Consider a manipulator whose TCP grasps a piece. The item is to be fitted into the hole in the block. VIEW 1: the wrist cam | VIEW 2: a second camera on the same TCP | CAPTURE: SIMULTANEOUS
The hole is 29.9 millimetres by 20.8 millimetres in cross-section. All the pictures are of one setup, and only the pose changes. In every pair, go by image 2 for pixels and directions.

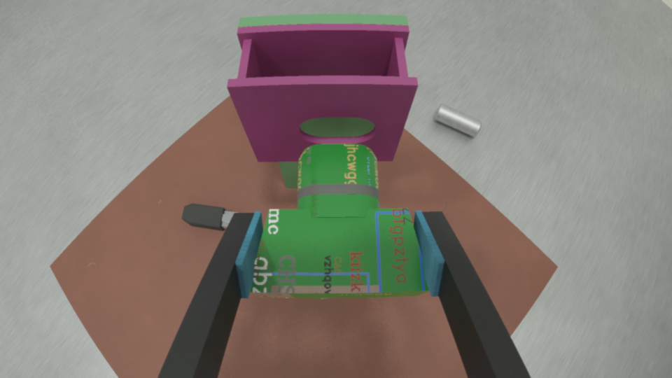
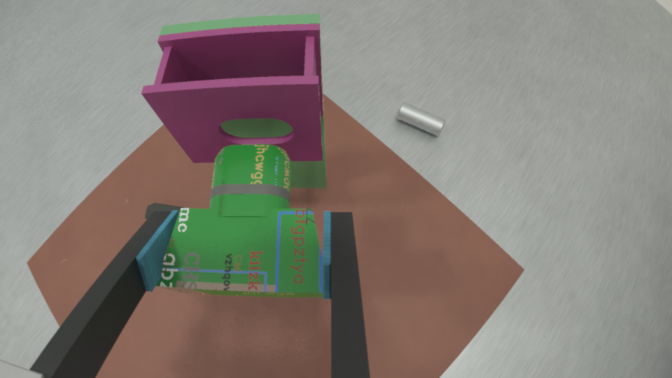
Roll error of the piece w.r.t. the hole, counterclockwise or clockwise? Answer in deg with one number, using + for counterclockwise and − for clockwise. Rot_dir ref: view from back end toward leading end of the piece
0
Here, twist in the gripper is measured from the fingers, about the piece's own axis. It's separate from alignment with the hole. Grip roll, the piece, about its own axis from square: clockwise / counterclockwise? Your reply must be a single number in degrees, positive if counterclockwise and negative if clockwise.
0
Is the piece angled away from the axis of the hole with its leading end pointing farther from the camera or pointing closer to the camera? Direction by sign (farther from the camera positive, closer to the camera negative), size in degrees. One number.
0
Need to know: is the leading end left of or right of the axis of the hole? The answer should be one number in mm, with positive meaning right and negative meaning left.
0.0
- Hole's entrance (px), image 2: (255, 132)
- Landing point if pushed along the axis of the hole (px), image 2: (255, 132)
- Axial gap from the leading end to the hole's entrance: 10.0 mm

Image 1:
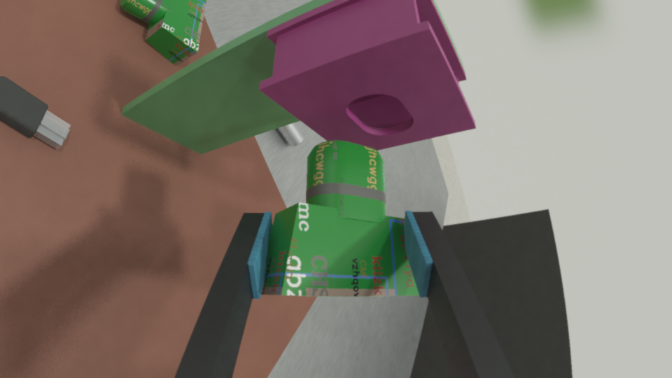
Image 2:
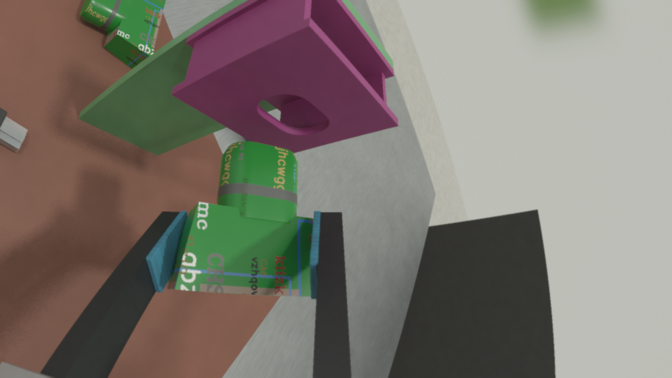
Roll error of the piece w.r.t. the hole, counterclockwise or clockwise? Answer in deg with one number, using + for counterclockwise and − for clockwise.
+28
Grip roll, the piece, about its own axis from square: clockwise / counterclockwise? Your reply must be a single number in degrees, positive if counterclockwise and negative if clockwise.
-31
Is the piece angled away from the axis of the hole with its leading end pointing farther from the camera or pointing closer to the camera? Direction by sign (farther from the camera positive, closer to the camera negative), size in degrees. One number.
-3
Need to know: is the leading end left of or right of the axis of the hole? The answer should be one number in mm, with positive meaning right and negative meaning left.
-11.3
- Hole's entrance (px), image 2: (294, 116)
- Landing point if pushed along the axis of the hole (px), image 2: (263, 126)
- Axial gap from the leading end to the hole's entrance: 11.6 mm

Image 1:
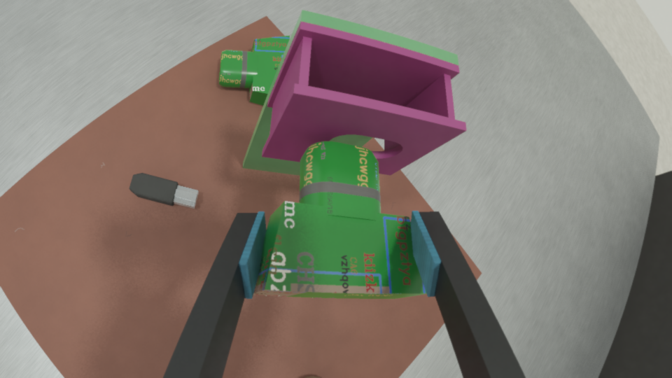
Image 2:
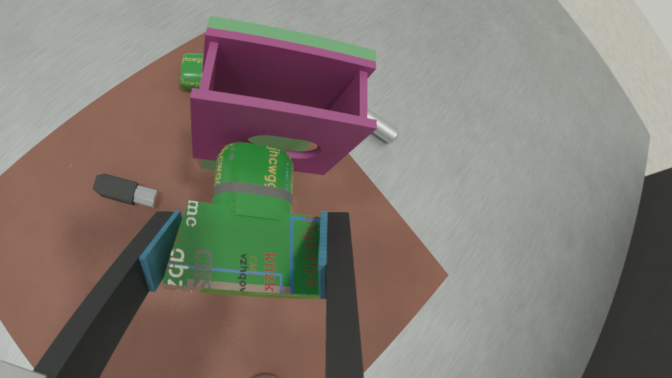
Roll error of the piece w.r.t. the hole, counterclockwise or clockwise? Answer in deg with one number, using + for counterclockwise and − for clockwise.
-4
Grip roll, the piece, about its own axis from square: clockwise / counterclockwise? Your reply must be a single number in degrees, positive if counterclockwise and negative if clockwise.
-23
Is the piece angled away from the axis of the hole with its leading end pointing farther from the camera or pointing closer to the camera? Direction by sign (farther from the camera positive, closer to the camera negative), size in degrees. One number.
+6
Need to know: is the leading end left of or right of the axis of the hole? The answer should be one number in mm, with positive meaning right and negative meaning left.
-10.5
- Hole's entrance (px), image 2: (283, 147)
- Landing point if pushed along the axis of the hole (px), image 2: (256, 143)
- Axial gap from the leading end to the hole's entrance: 4.7 mm

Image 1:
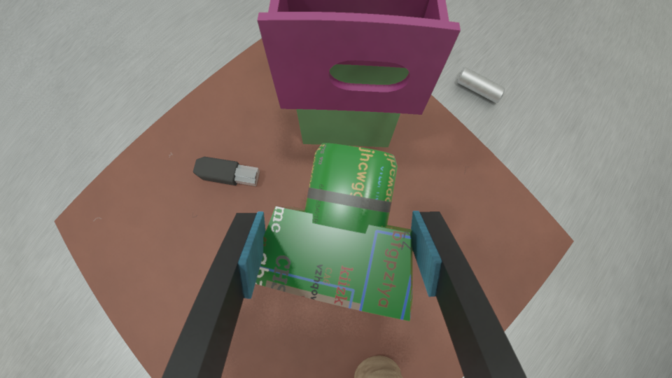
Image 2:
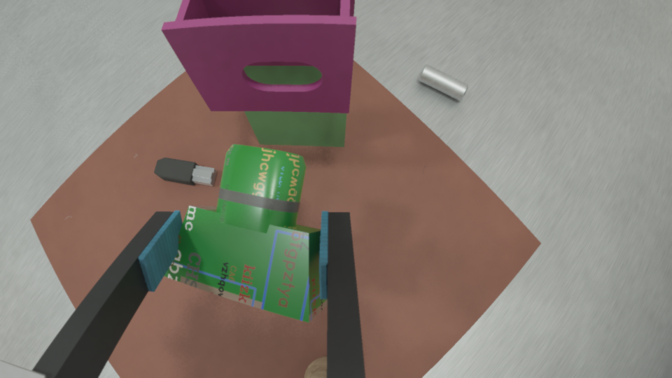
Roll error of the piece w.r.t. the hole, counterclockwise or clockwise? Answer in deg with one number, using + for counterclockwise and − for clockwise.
+12
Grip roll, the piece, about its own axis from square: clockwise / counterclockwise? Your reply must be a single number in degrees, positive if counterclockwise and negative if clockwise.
+14
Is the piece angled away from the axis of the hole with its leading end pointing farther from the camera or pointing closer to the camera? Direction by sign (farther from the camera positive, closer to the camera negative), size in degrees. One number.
-16
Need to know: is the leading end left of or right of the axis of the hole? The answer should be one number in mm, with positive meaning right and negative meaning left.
-2.3
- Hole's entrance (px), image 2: (282, 77)
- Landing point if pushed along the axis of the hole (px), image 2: (275, 85)
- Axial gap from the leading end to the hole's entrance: 27.2 mm

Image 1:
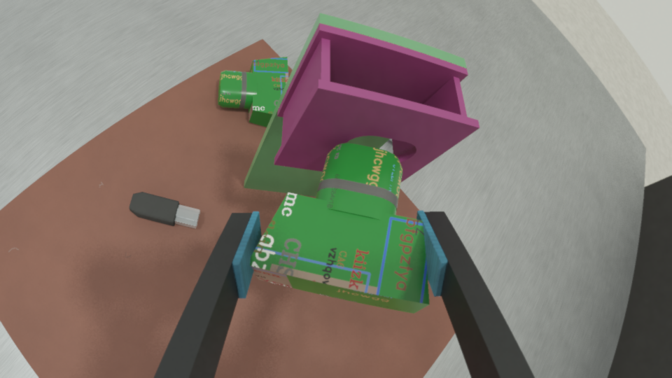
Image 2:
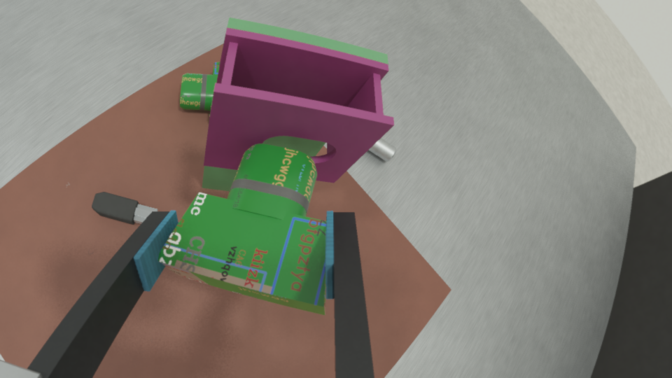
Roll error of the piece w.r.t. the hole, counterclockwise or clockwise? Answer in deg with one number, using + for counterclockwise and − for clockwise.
+21
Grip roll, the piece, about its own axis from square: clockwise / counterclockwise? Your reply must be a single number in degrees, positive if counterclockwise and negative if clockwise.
-1
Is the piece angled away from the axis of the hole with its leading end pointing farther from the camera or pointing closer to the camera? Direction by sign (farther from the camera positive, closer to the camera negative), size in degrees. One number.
+4
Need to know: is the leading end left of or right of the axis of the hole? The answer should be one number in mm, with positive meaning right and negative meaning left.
-6.2
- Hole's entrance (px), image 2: (298, 150)
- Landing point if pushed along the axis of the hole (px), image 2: (282, 148)
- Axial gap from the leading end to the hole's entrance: 4.7 mm
